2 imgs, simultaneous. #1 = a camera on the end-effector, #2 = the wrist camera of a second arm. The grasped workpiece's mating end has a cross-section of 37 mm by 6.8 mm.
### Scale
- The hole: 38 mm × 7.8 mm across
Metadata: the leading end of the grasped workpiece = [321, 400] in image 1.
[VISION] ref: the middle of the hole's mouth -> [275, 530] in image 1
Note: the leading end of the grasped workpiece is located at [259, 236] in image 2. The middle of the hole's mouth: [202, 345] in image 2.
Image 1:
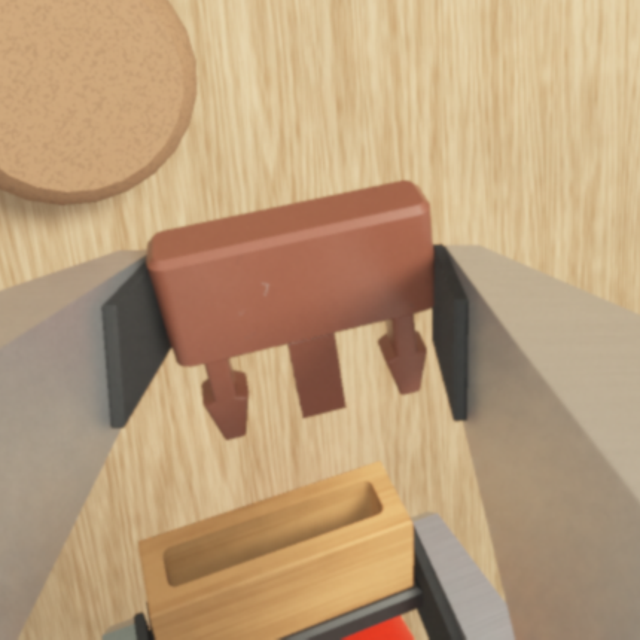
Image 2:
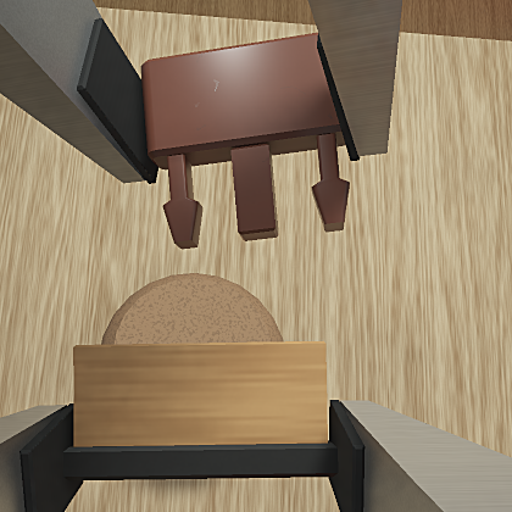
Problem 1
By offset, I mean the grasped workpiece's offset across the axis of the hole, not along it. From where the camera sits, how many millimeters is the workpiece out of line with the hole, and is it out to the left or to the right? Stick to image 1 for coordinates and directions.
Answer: 10 mm, to the right
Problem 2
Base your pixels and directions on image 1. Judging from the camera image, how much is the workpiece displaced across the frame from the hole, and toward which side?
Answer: 10 mm toward the right
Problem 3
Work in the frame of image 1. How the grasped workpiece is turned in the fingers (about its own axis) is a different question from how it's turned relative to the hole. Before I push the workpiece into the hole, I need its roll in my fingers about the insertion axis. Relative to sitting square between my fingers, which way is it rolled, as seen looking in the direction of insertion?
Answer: Counterclockwise
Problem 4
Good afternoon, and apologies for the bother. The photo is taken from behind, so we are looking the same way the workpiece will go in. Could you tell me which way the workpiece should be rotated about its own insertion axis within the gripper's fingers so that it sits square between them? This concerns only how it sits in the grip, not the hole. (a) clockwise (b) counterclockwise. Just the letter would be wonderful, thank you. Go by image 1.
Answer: a
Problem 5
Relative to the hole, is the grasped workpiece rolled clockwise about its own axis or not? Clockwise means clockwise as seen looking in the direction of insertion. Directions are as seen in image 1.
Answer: Yes
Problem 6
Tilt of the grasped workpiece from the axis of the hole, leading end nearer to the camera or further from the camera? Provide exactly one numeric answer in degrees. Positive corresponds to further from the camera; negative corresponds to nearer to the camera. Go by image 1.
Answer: 0.4
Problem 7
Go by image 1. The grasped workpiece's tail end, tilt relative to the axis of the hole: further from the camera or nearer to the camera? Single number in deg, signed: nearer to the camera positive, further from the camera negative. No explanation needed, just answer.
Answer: 0.4
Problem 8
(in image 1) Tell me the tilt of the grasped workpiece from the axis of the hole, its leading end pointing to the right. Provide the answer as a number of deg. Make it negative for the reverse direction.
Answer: 4.1
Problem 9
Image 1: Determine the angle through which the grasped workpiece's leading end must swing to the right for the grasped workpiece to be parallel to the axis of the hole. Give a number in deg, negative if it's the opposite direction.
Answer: -4.1
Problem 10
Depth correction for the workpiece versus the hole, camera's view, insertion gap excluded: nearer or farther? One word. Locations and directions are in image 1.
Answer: nearer
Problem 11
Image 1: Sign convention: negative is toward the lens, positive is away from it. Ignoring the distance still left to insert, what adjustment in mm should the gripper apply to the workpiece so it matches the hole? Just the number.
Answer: -7
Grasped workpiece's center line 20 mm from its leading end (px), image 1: [304, 308]
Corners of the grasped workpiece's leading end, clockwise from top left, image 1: [221, 411], [410, 363], [421, 390], [224, 441]
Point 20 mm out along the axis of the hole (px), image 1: [265, 449]
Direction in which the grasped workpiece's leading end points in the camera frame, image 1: [0.09, 0.85, 0.51]
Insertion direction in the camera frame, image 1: [0.03, 0.87, 0.50]
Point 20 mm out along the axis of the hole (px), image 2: [201, 240]
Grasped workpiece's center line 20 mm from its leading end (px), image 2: [250, 137]
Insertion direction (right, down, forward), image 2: [0.02, 1.00, -0.03]
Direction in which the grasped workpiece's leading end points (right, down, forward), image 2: [0.09, 1.00, -0.04]
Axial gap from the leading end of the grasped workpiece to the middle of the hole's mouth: 22 mm
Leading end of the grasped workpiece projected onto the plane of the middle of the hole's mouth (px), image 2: [260, 346]
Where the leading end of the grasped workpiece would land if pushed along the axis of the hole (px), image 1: [328, 488]
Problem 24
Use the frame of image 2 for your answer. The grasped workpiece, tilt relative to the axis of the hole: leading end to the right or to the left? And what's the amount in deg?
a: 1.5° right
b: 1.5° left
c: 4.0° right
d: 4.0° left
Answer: c
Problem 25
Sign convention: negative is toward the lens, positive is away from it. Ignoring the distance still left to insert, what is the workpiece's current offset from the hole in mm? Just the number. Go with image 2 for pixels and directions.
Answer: 5
